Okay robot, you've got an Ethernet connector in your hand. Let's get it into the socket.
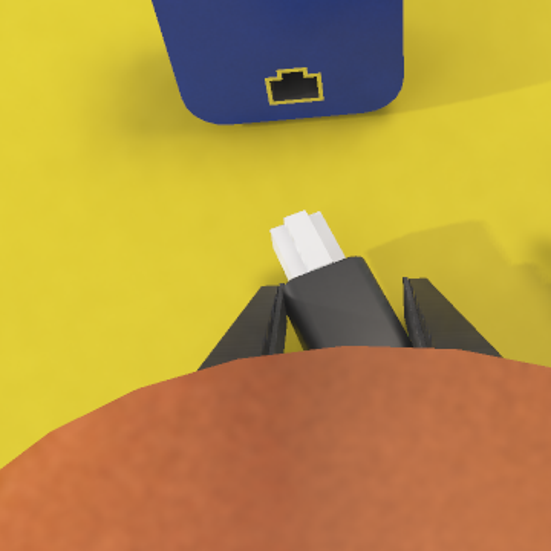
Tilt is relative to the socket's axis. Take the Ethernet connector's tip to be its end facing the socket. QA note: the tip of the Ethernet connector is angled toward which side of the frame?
Left
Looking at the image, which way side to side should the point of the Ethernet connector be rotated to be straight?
Right
